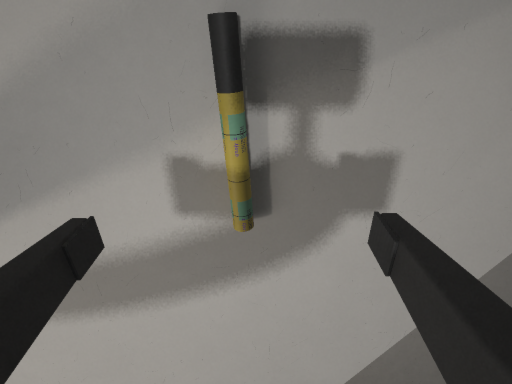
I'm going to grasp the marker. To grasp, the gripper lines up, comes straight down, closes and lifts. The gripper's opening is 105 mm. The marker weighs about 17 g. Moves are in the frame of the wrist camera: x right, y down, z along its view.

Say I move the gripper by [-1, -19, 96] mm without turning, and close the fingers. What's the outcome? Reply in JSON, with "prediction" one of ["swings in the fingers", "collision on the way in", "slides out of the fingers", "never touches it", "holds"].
{"prediction": "holds"}

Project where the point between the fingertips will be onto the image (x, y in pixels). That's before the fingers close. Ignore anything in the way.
[242, 186]

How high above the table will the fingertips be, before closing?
6 mm

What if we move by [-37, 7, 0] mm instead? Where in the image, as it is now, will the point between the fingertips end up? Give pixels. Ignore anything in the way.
[138, 246]

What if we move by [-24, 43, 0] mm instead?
[172, 340]

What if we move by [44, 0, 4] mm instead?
[344, 228]

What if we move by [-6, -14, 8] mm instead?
[220, 192]
